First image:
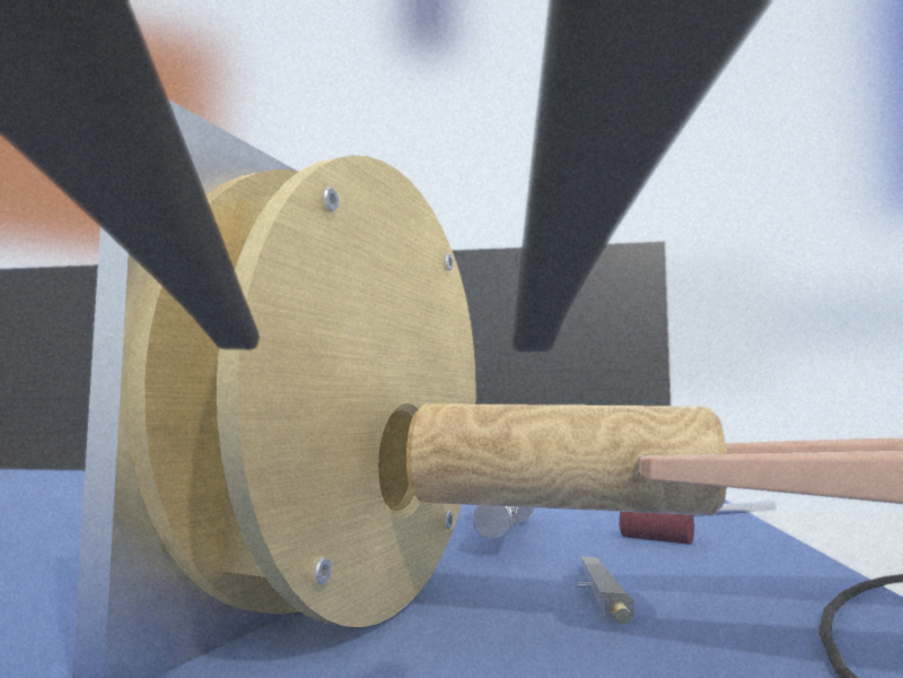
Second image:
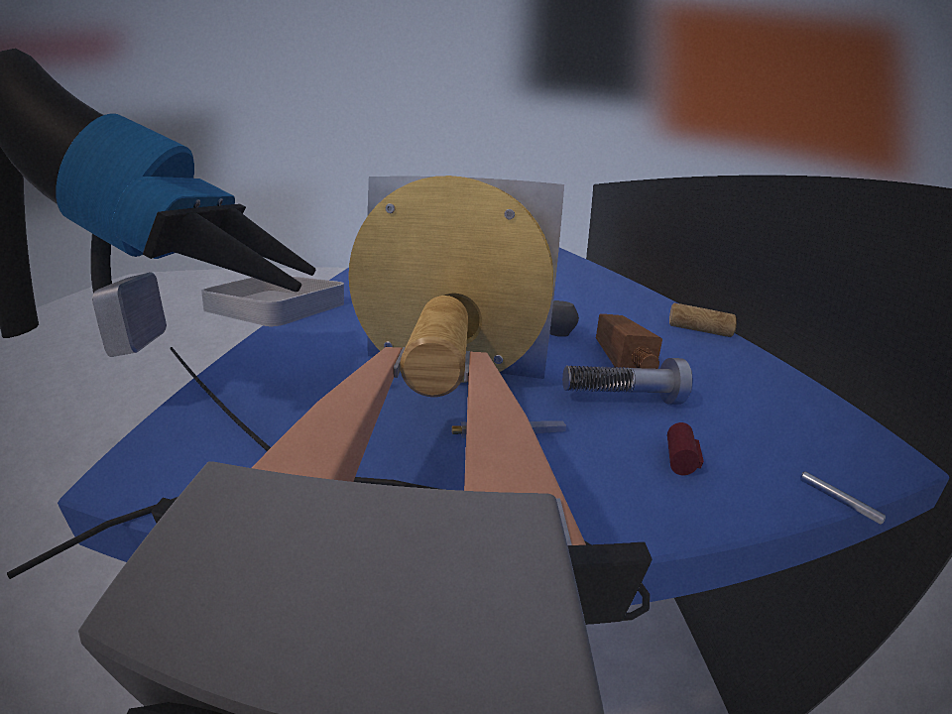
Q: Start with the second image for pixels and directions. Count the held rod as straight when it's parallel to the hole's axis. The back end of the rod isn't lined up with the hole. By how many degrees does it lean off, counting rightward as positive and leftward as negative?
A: +11°
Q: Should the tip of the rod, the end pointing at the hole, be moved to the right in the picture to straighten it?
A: Yes
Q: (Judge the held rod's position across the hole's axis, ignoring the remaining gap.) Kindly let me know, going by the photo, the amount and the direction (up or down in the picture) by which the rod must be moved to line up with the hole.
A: Down, 3.0 mm
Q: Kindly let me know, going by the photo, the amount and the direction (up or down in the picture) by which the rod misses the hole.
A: Up, 3.0 mm
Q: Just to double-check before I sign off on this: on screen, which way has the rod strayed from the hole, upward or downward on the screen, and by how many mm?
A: Upward, 3.0 mm
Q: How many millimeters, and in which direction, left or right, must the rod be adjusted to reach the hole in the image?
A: 4.7 mm, right
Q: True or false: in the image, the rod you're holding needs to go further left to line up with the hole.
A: False
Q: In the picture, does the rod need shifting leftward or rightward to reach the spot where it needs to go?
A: It needs shifting rightward.
